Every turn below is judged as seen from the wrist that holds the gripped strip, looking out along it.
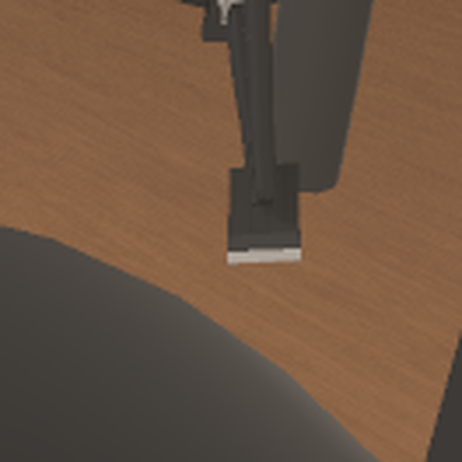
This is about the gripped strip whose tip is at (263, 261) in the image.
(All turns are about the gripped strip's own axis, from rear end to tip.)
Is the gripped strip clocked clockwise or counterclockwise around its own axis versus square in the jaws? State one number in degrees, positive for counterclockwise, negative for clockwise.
-19
